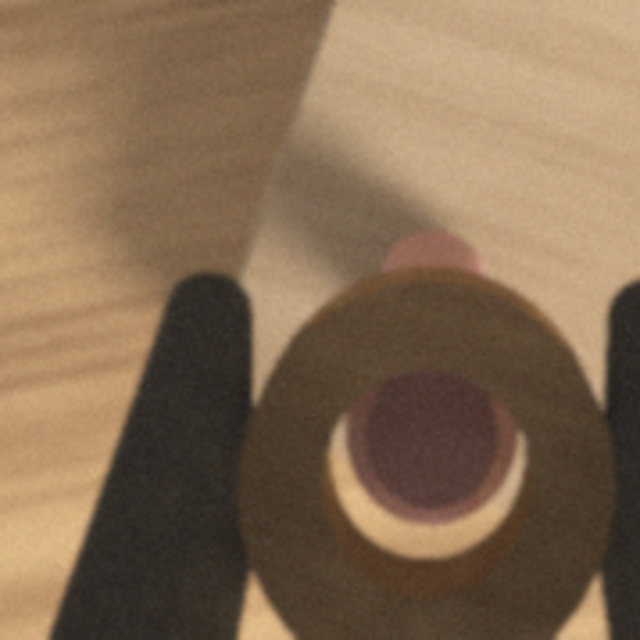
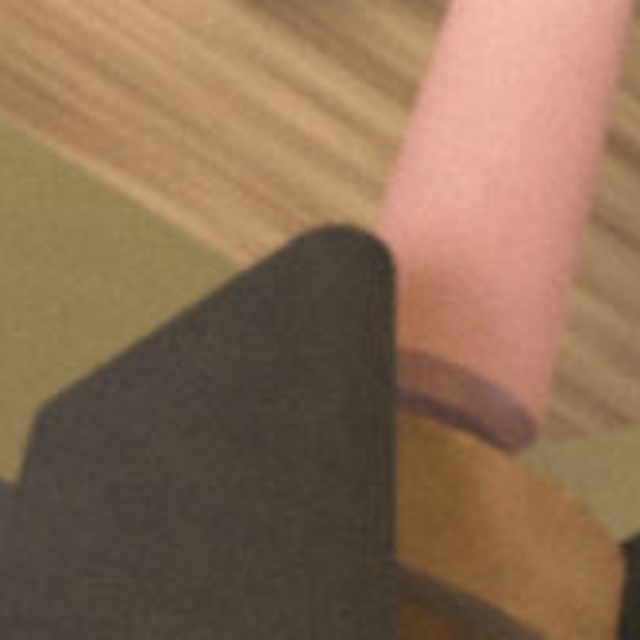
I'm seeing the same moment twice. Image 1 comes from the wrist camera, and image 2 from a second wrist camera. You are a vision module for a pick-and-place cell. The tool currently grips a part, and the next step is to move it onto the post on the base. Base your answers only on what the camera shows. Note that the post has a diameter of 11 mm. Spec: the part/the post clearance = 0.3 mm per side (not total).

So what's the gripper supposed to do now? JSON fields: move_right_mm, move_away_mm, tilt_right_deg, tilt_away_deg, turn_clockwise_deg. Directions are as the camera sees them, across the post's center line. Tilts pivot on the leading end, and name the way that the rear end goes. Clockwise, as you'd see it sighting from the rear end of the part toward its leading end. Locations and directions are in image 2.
{"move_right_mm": -0.1, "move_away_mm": -0.2, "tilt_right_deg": 0, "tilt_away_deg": 0, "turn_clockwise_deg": 0}
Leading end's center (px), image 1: (427, 450)
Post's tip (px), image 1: (432, 436)
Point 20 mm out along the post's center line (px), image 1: (430, 569)
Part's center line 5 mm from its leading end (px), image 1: (427, 479)
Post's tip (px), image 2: (423, 427)
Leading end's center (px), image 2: (407, 495)
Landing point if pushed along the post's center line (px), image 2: (426, 430)
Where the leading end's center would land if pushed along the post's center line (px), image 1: (428, 434)
